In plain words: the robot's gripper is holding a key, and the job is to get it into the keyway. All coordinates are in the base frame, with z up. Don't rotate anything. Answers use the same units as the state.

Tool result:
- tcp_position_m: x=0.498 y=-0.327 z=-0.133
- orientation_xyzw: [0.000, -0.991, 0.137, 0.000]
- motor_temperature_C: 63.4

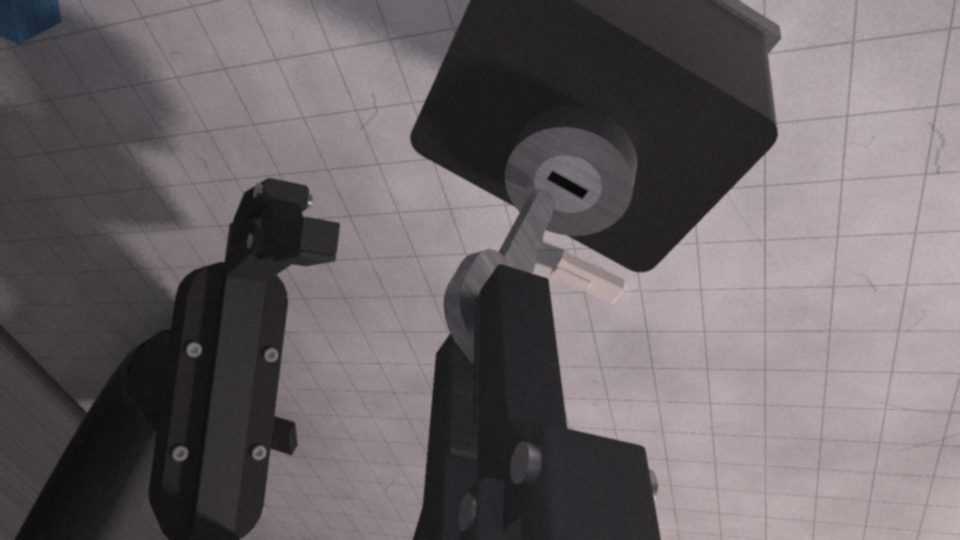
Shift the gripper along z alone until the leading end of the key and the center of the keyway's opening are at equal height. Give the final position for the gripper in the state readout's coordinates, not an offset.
x=0.498 y=-0.327 z=-0.136
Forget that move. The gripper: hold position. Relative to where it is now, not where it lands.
x=0.000 y=0.000 z=0.000
